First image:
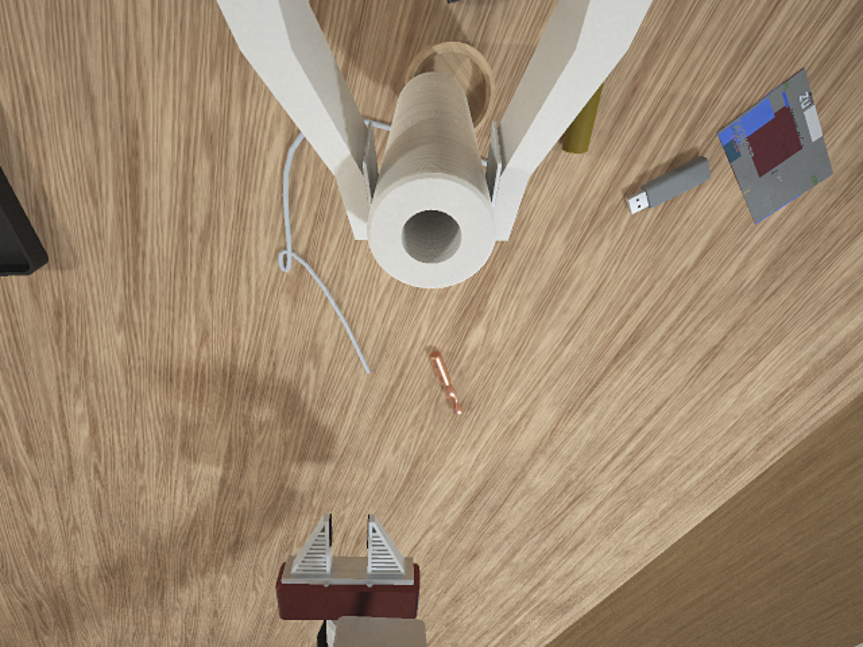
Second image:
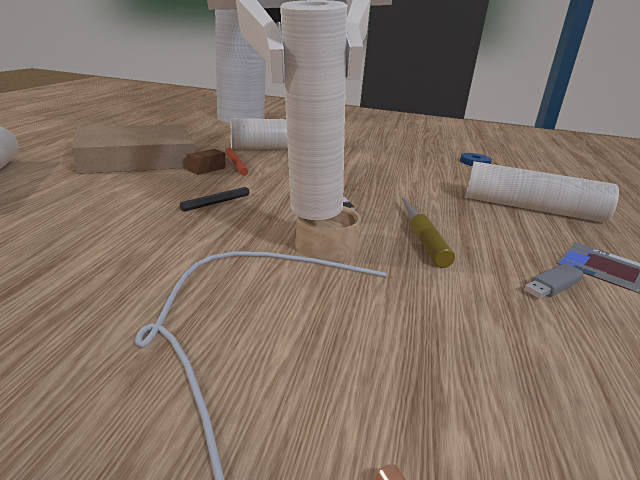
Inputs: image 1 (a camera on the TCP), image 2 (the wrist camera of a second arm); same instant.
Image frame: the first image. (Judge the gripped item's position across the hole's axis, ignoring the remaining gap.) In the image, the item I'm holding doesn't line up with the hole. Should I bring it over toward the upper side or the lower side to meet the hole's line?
upper
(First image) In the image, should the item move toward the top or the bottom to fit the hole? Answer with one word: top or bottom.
top
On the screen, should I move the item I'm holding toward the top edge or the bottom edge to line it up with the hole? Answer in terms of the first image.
top
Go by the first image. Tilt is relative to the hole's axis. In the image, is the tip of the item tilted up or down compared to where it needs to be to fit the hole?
up
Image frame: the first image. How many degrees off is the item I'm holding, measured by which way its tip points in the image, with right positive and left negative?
5°
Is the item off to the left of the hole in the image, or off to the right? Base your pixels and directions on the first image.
It's off to the left.
